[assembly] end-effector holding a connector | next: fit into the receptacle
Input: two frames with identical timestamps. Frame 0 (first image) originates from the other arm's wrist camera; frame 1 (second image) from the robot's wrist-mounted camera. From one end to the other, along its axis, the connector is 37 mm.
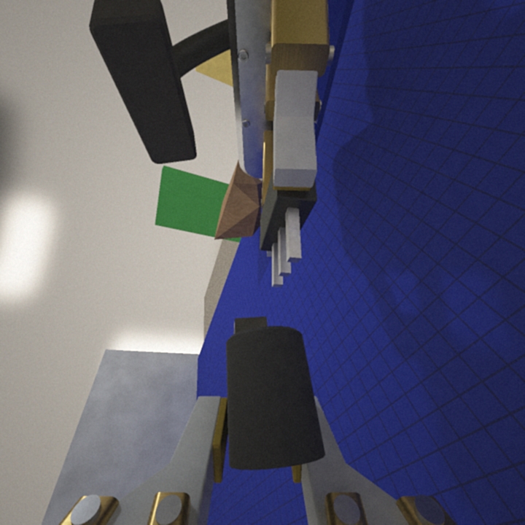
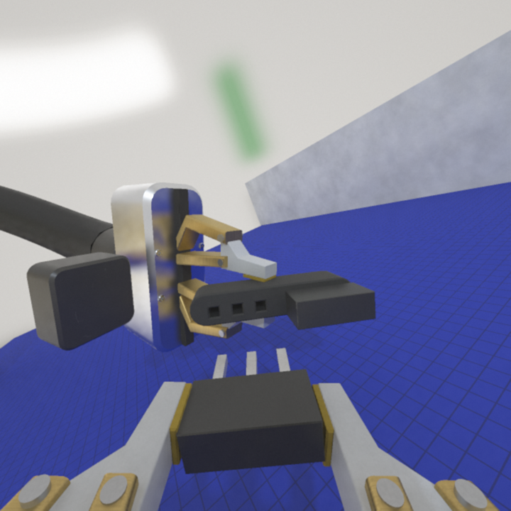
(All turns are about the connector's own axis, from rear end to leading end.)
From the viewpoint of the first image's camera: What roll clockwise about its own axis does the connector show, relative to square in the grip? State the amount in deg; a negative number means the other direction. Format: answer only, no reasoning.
7

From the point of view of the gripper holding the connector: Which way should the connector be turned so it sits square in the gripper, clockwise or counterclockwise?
Clockwise
